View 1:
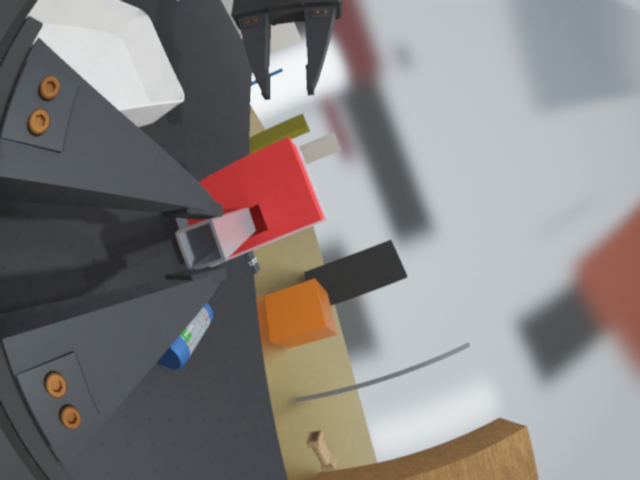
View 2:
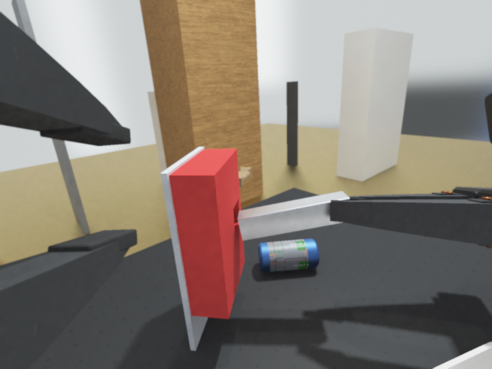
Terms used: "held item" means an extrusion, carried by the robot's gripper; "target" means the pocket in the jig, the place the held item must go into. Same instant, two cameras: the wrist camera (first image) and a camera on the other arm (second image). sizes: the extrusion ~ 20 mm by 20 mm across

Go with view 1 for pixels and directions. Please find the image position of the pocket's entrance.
[251, 221]
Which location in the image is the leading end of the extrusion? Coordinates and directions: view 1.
[240, 223]
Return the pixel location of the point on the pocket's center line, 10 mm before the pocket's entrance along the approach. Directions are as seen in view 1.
[246, 222]
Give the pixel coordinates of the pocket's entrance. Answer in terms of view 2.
[236, 215]
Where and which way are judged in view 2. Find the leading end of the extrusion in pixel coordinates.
[241, 225]
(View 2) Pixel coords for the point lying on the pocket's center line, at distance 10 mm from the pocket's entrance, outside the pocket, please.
[248, 216]
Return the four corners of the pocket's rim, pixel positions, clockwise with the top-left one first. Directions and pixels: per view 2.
[238, 198], [240, 221], [235, 234], [233, 209]
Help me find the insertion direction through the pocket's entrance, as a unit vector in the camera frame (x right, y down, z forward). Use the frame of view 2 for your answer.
[-0.99, 0.00, 0.17]
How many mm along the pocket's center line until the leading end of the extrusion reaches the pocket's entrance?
3 mm
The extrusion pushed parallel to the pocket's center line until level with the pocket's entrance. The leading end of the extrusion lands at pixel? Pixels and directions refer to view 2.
[236, 225]
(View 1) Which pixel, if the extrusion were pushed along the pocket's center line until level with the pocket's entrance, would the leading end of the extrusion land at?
[241, 222]
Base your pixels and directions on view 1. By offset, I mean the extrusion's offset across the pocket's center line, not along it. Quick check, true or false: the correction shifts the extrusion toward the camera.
True
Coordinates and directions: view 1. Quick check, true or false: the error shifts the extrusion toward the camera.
False
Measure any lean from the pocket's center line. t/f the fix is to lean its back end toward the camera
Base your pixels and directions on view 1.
false
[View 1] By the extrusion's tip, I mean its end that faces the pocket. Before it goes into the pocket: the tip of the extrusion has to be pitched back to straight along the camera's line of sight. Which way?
Toward the lens
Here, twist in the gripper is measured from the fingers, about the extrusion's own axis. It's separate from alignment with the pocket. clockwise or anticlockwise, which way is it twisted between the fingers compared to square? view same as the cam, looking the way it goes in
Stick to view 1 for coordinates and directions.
anticlockwise
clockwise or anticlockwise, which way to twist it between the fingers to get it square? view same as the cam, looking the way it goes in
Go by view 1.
clockwise
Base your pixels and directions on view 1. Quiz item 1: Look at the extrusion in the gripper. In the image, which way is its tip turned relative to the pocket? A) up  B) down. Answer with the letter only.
A
